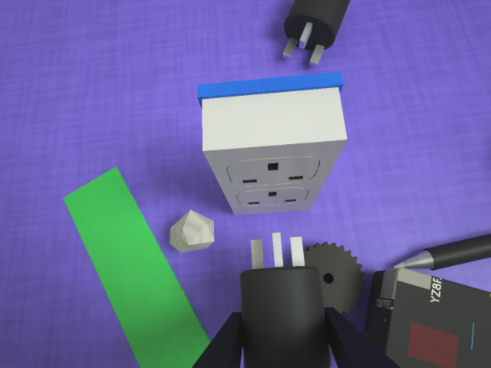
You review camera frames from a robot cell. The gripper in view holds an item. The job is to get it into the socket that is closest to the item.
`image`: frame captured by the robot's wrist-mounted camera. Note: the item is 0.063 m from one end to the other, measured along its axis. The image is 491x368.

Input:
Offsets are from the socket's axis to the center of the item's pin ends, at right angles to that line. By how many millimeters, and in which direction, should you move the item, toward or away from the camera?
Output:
6.3 mm away from the camera
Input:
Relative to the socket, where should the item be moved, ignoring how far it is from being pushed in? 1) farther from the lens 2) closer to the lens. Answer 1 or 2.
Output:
1
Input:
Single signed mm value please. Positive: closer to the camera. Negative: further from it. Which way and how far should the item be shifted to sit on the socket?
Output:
-6.3
